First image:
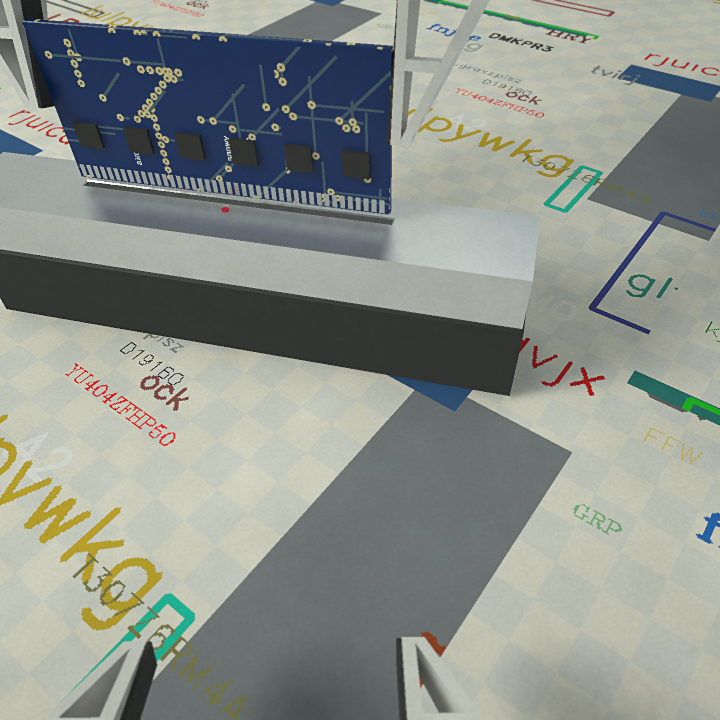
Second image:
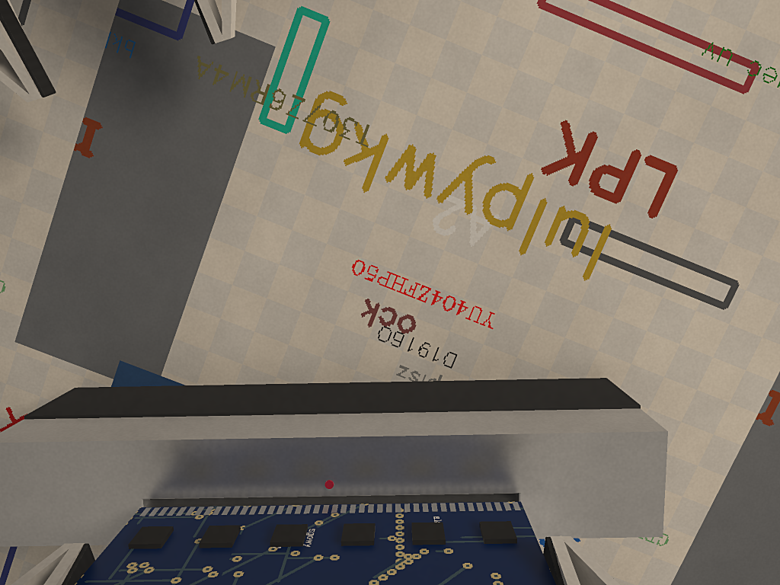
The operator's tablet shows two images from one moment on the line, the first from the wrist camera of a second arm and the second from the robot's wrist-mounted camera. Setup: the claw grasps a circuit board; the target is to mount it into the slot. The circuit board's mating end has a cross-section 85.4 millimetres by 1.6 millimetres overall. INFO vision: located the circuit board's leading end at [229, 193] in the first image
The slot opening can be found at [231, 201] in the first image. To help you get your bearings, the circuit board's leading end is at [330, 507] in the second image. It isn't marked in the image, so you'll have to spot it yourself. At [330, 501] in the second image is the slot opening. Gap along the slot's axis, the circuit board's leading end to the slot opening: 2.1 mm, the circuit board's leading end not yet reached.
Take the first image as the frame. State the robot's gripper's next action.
It's lined up and straight, so guide it straight in.
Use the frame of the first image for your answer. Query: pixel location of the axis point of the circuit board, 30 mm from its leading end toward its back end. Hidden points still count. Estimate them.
[206, 78]
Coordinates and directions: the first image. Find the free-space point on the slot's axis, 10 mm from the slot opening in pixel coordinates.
[224, 166]
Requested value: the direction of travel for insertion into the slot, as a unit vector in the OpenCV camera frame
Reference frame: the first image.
[0.03, 0.68, 0.74]
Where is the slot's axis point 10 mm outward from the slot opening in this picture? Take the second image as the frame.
[324, 525]
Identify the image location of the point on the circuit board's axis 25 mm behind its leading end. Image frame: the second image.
[314, 577]
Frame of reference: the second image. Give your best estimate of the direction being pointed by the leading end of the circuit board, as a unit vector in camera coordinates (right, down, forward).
[0.01, -0.14, 0.99]
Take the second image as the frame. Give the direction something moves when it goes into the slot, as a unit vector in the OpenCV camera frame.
[0.01, -0.14, 0.99]
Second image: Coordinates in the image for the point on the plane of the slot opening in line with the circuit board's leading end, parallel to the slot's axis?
[331, 502]
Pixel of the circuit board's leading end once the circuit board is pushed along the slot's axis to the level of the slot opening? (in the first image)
[231, 200]
